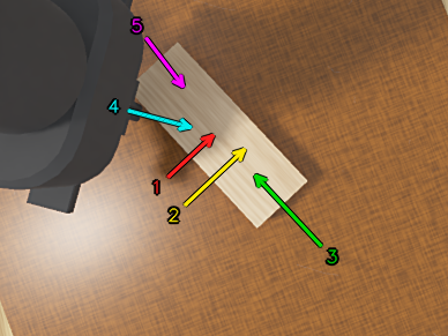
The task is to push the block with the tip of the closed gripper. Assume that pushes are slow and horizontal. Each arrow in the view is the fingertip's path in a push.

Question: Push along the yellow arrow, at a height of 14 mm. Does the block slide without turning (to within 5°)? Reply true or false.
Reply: false
